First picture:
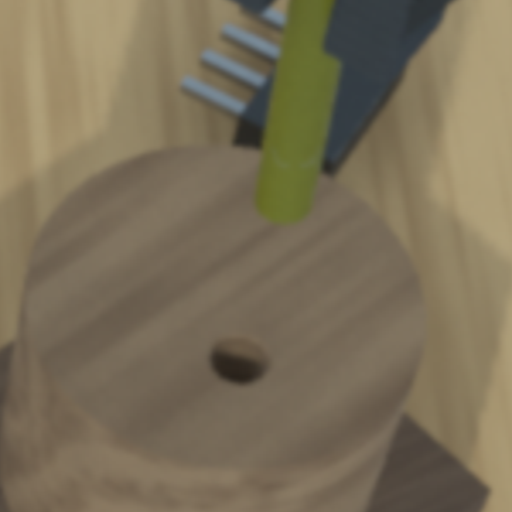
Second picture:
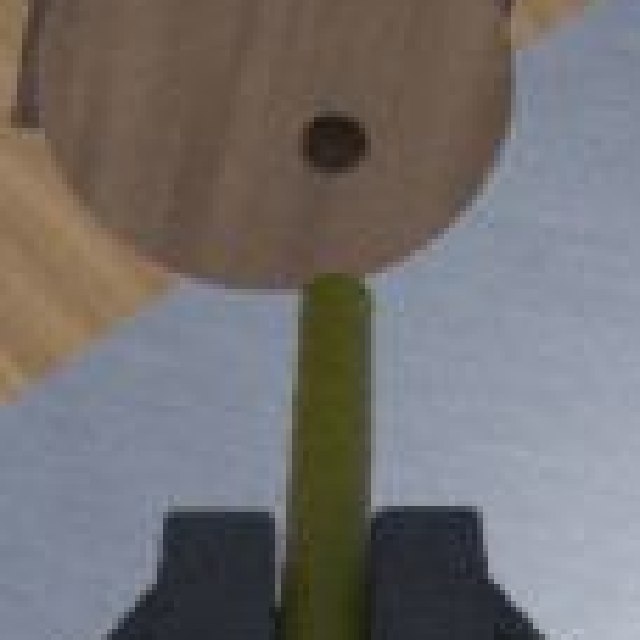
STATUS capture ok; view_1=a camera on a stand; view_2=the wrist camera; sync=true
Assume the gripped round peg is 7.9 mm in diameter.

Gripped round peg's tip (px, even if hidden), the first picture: [282, 205]
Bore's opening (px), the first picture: [239, 358]
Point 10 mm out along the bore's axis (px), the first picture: [250, 317]
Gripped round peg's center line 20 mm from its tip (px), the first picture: [300, 111]
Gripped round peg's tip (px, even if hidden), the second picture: [336, 296]
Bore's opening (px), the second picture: [333, 144]
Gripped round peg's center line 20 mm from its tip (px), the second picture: [332, 416]
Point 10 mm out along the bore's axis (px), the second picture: [334, 183]
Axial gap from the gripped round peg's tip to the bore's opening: 35.4 mm
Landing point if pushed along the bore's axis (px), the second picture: [332, 143]
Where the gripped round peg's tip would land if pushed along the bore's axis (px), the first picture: [239, 357]
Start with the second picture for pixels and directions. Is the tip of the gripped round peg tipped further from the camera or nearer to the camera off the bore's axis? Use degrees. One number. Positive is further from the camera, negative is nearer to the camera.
-3
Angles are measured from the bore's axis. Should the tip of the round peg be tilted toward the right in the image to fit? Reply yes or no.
no
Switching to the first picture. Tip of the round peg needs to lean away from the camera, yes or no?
No
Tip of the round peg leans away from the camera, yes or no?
Yes
